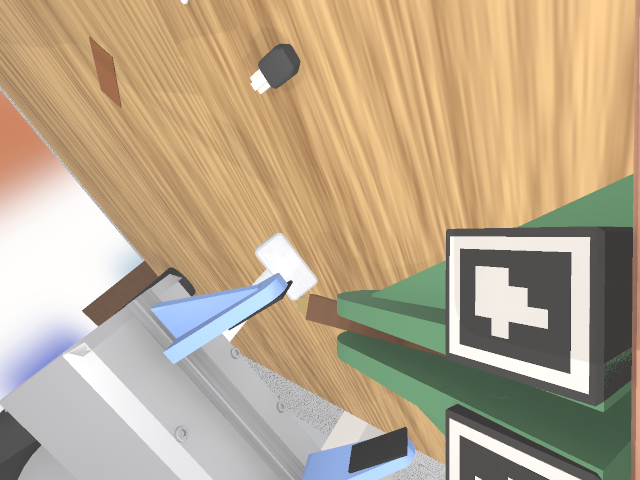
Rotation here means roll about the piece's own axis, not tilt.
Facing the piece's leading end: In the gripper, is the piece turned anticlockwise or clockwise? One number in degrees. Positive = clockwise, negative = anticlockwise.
-12

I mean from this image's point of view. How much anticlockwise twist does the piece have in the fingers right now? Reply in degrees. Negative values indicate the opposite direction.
-12

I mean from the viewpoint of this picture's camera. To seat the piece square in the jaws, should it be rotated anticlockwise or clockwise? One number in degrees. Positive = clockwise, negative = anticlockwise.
-12

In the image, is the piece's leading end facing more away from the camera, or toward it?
away

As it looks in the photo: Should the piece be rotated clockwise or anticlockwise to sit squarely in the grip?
anticlockwise
